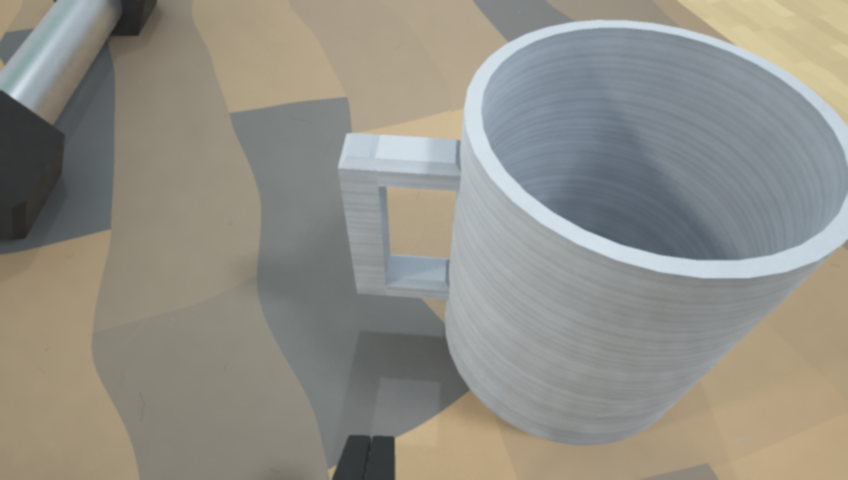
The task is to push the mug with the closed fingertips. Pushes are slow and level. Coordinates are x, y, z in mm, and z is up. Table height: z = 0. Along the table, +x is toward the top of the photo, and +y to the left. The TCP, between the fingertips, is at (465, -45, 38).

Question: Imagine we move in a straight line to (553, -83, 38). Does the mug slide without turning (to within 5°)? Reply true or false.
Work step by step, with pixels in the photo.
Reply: The push goes from (371, 471) to (509, 178).
In the photo, it goes mostly up.
The center of mass is at (570, 259). Projected to the push's height, it's at (571, 255).
The push's line passes left of the center of mass.
Pushing up, left of the center of mass, turns it clockwise.
Answer: false

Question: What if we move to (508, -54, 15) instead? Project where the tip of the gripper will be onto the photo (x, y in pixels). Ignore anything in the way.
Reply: (418, 342)

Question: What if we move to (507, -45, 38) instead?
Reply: (381, 304)

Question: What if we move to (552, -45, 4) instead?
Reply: (391, 247)
